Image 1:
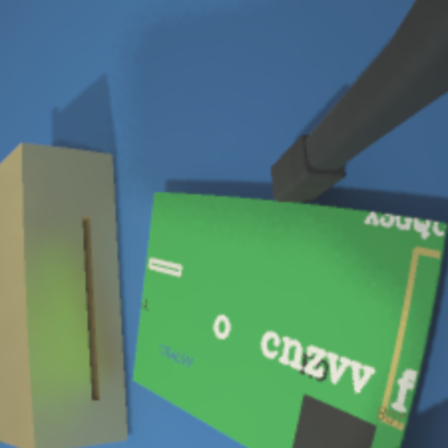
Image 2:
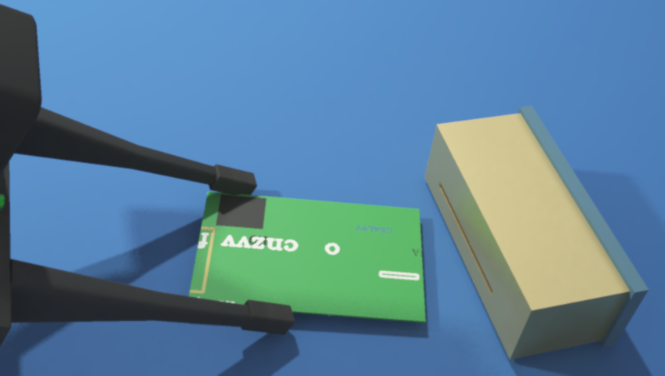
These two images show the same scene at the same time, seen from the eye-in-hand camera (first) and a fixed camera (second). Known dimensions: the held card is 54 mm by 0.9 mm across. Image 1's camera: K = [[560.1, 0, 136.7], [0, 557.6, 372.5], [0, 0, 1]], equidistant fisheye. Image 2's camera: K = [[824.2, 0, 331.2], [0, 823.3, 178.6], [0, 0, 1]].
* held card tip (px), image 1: (144, 288)
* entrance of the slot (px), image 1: (90, 307)
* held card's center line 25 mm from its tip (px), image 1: (199, 305)
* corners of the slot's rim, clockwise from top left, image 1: (82, 216), (90, 217), (99, 400), (92, 401)
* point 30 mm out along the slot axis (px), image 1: (146, 296)
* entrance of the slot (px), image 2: (464, 235)
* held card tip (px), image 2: (422, 262)
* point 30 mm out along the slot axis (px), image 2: (390, 247)
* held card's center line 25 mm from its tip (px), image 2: (357, 257)
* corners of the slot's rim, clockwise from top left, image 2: (439, 181), (492, 291), (491, 295), (438, 185)
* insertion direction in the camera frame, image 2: [0.96, -0.14, 0.23]
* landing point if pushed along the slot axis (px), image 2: (463, 255)
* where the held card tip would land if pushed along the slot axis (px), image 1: (113, 295)
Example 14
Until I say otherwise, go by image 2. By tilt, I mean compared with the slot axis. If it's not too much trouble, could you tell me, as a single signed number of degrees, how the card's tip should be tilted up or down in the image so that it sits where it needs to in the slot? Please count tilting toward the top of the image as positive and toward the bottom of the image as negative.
+14°
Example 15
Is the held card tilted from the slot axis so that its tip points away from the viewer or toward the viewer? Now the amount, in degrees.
toward, 9°
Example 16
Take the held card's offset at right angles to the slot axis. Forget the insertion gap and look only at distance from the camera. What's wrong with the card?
Too far from the camera.
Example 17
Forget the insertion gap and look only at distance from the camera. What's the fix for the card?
Move it toward the camera.
